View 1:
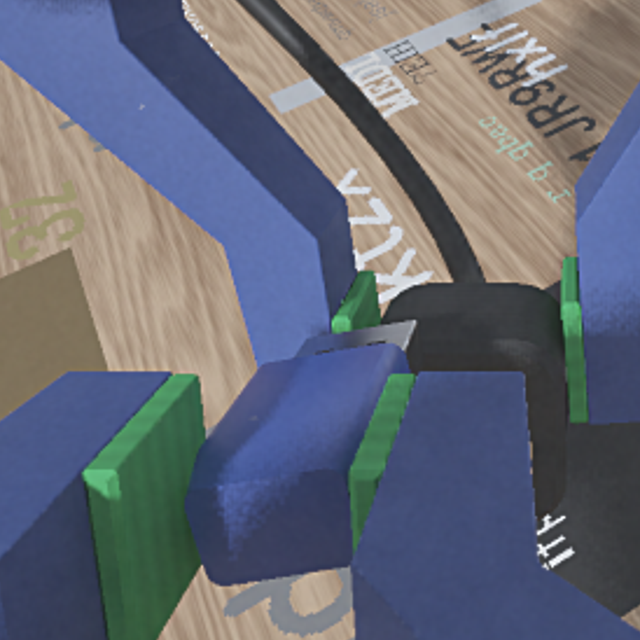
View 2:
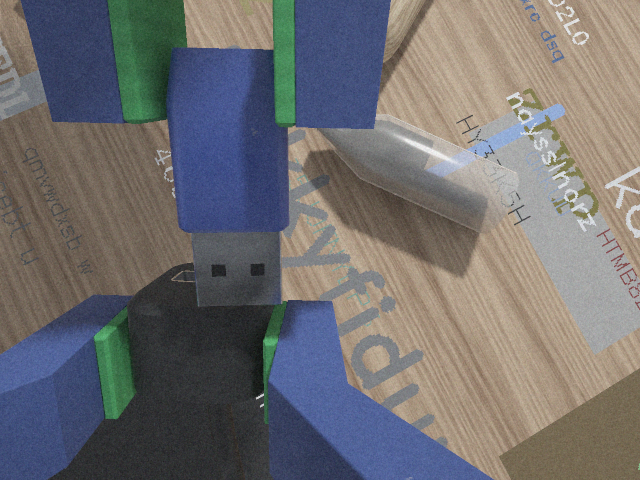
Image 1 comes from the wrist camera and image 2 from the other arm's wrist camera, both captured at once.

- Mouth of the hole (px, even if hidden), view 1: (472, 460)
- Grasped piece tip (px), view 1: (366, 347)
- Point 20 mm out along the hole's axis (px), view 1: (453, 583)
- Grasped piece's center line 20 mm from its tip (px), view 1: (320, 438)
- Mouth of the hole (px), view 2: (210, 277)
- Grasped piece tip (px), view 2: (241, 299)
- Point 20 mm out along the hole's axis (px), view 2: (206, 169)
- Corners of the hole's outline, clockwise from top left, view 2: (171, 280), (183, 271), (247, 274), (240, 284)
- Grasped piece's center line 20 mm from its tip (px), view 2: (234, 163)
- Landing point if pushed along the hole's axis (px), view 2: (242, 316)
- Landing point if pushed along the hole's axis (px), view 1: (370, 335)
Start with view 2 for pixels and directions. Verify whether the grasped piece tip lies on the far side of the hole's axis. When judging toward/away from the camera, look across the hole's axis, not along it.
No
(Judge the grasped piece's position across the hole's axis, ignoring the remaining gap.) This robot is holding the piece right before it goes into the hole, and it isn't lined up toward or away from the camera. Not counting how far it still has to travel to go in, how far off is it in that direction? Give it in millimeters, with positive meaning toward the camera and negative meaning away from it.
+19 mm
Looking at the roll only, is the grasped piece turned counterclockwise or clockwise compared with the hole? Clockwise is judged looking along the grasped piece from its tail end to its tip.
Counterclockwise
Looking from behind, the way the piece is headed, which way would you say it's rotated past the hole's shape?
Counterclockwise.
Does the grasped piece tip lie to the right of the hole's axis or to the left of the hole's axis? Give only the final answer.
Right
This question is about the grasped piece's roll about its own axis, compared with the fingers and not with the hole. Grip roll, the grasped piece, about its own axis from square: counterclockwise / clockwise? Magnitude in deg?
10° counterclockwise
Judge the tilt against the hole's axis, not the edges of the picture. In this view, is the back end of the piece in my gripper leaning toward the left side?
Yes
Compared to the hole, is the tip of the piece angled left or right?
Right.
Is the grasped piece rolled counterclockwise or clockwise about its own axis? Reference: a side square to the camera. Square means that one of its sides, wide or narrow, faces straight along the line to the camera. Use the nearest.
Clockwise
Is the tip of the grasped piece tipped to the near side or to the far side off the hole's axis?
Far side
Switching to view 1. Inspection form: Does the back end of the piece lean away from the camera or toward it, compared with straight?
The back end leans 5° toward the camera.
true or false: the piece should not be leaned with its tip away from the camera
true
